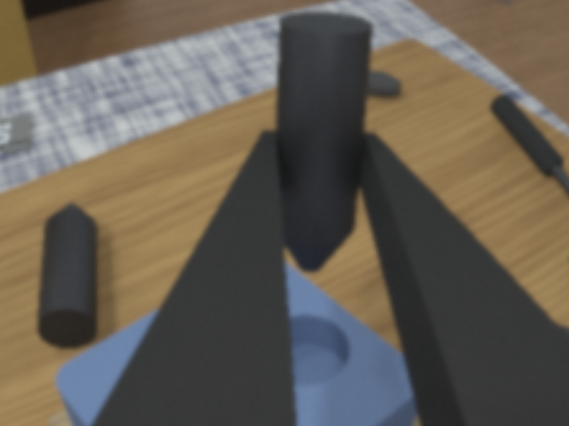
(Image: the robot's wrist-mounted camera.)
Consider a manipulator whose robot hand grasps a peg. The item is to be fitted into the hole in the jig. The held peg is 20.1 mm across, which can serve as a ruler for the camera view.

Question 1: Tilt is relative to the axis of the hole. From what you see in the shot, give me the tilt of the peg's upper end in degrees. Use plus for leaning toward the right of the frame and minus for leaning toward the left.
4°

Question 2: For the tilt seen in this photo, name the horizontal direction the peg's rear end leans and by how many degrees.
Right, 4°

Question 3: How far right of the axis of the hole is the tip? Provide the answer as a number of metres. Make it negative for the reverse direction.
+0.0013

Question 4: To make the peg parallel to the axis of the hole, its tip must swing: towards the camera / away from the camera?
away

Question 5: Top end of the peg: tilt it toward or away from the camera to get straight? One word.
toward

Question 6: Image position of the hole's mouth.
[304, 349]

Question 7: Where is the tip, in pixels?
[309, 266]

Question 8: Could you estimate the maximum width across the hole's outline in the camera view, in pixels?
91 px

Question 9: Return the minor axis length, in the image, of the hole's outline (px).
71 px

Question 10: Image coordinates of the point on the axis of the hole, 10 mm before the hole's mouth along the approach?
[304, 325]

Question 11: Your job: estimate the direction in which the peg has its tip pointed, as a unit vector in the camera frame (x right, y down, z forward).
[-0.01, 0.91, 0.42]

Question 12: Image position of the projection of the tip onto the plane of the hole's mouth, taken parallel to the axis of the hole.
[309, 349]

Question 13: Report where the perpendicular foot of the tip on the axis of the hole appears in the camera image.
[304, 266]
